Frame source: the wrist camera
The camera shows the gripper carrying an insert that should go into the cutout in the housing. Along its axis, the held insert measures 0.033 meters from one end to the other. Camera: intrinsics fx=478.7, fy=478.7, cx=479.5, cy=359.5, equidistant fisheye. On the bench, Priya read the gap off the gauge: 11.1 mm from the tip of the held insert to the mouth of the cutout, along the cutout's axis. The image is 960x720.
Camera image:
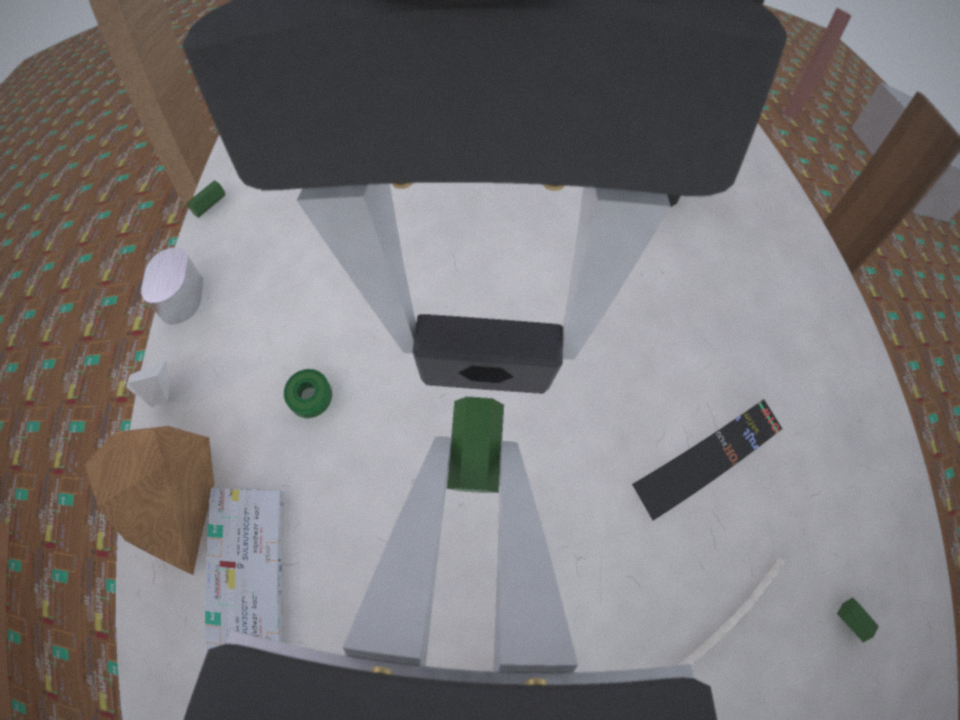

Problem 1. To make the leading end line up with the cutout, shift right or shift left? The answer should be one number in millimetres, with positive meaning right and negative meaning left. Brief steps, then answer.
Leading end at x=479, y=402, cutout at x=486, y=374
Gap along the axis ≈ 11.1 mm
Pushed straight in, it lands at x=481, y=374
Its miss has a component of 4.7 px left
Scale that way ≈ 2.62 px/mm
Offset = 4.7 / 2.62 = 1.8 mm
Answer: +1.8
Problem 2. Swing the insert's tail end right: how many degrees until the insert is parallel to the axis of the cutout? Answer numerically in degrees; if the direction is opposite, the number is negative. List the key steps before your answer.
Leading end at x=479, y=402
30 mm back along its center line: x=473, y=482
If it were straight, that would be at x=473, y=482
The difference has a component of 0.1 px left
At about 2.78 px/mm, that's 0.1 / 2.78 = 0.0 mm
Its tail end leans asin(0.0 / 30) = 0° that way
Answer: 0
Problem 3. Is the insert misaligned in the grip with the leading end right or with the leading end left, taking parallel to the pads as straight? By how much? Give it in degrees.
0°
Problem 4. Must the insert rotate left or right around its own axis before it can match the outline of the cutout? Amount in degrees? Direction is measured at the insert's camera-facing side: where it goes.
0°
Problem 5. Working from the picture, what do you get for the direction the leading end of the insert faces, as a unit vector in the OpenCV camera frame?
[0.07, -0.94, 0.33]
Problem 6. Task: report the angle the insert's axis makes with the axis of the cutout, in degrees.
1
